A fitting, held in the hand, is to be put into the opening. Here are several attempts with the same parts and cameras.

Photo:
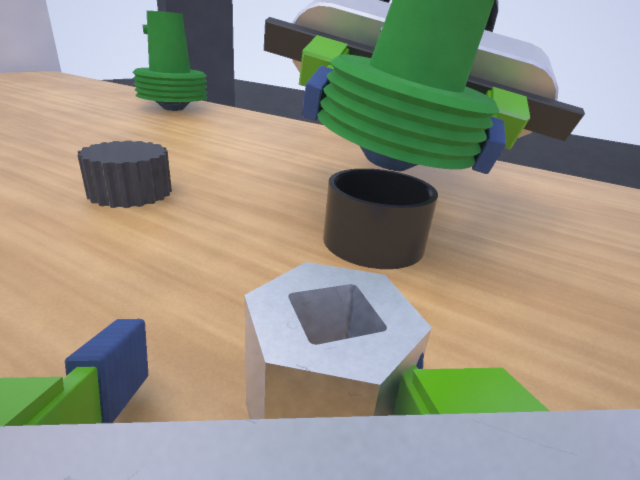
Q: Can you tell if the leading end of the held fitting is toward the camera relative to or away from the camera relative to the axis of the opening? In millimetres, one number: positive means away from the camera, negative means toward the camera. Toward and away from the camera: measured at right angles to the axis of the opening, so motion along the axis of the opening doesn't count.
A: +12

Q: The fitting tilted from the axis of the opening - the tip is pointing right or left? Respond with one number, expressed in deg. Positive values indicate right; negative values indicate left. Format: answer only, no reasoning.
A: -10

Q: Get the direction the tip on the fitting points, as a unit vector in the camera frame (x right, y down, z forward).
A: [-0.24, 0.83, 0.51]

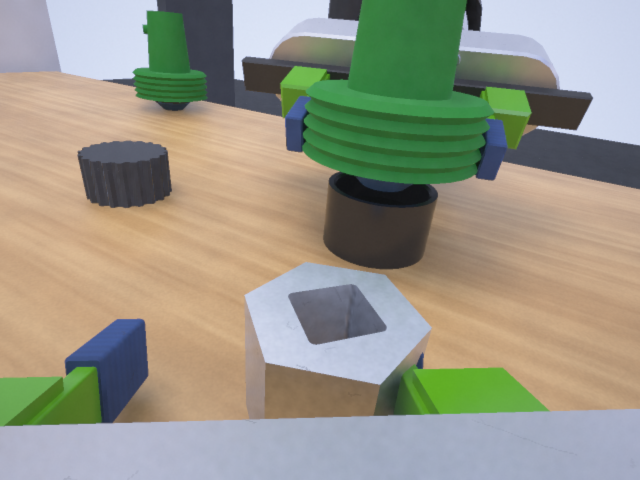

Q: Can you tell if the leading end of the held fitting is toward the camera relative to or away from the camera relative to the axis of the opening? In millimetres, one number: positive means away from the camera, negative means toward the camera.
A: 0

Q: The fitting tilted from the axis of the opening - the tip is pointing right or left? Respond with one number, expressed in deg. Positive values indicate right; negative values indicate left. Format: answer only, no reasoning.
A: 0

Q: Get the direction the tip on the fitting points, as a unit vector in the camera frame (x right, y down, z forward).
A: [-0.08, 0.88, 0.47]

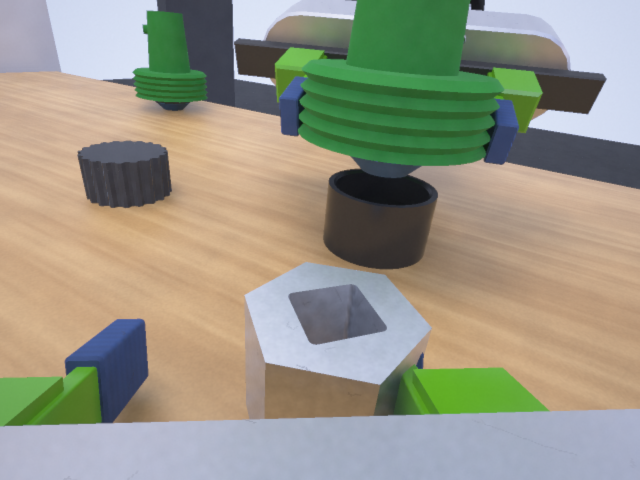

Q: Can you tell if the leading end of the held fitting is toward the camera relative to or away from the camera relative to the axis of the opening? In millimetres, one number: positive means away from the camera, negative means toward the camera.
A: -6

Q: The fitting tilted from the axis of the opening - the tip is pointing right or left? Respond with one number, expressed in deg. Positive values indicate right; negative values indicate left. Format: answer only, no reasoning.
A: 0

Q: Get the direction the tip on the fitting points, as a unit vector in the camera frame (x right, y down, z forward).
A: [-0.08, 0.88, 0.47]

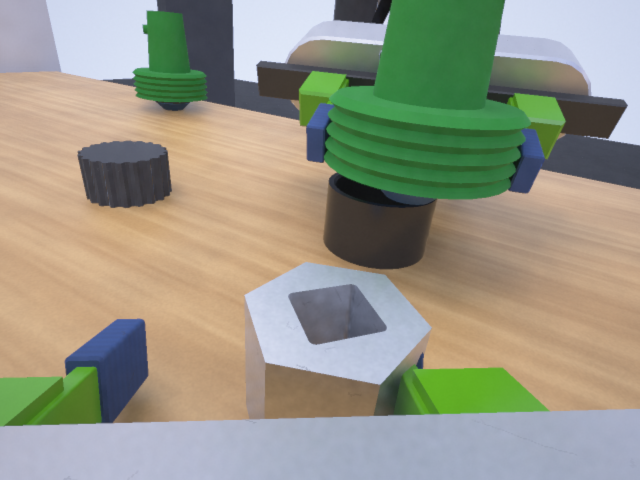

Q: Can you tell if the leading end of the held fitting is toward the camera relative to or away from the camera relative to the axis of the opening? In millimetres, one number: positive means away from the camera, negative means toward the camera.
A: -6

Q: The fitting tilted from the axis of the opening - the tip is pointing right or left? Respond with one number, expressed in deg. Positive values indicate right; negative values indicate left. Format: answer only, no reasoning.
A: 0

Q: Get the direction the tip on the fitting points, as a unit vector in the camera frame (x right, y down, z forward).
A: [-0.08, 0.88, 0.47]

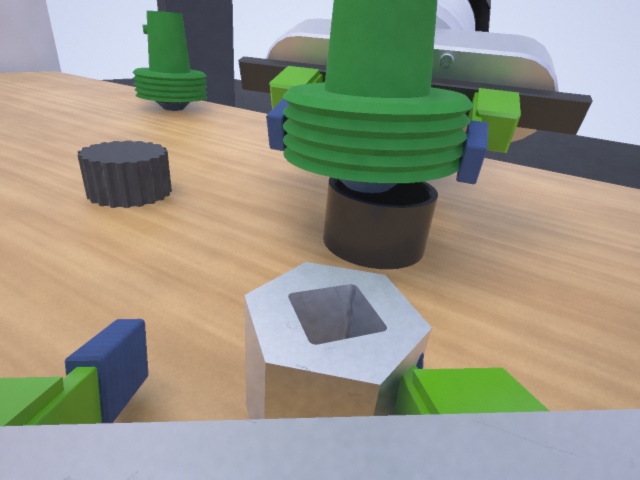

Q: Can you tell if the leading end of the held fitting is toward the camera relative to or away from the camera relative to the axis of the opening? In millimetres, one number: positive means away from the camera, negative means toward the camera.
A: -3

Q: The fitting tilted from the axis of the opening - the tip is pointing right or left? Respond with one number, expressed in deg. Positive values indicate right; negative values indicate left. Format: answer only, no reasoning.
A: +3

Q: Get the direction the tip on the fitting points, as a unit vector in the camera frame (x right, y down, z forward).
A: [-0.03, 0.89, 0.46]

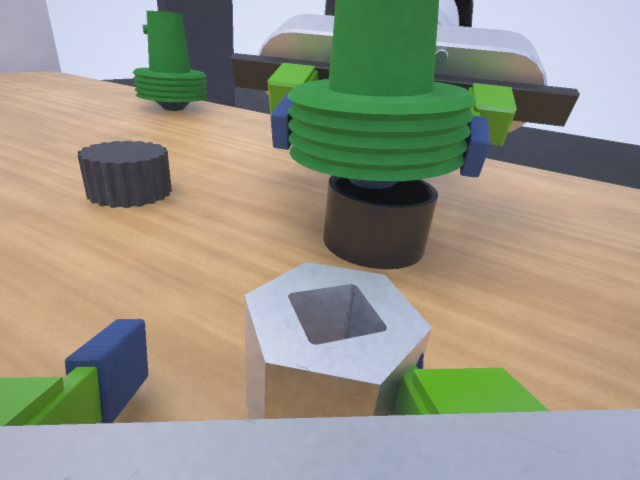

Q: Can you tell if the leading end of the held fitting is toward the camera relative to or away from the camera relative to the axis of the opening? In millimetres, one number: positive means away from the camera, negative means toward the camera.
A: 0

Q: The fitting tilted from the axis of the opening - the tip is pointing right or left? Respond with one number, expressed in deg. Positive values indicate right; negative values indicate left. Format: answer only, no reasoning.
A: +4

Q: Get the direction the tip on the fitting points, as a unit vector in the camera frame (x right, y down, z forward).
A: [-0.01, 0.87, 0.49]

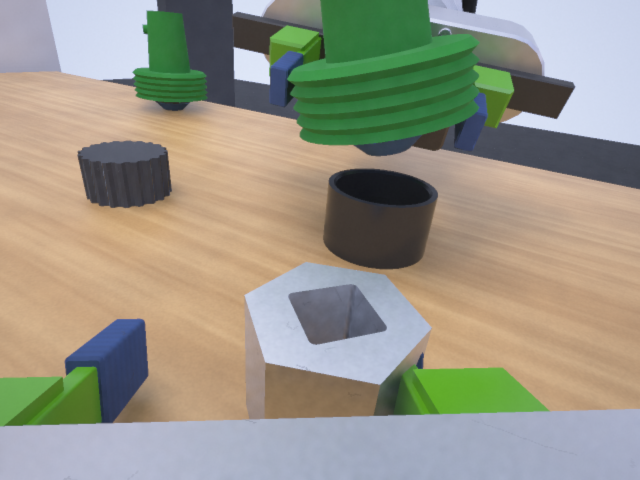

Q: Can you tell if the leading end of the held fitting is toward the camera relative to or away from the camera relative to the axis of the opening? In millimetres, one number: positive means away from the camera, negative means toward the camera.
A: +4

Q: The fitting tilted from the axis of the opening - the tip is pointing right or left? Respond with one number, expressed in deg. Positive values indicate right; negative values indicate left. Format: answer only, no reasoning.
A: +15

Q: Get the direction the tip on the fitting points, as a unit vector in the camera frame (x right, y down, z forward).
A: [0.18, 0.86, 0.47]

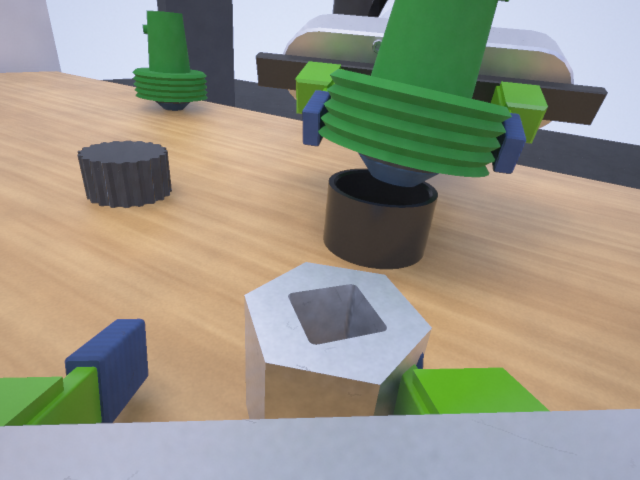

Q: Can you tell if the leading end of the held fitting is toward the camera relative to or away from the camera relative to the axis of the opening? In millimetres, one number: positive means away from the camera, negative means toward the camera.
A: +1

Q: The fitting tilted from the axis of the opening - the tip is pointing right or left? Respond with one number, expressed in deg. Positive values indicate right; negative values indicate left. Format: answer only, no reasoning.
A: -6

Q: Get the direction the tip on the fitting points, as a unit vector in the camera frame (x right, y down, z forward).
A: [-0.20, 0.89, 0.40]
